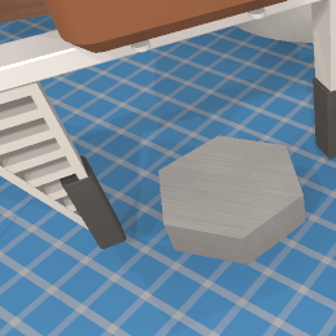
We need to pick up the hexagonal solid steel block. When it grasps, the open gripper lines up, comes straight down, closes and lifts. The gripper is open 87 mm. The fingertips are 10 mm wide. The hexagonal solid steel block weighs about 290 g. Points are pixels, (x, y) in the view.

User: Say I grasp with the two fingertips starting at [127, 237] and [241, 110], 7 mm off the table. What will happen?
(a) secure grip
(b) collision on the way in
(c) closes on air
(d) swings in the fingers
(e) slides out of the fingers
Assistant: e
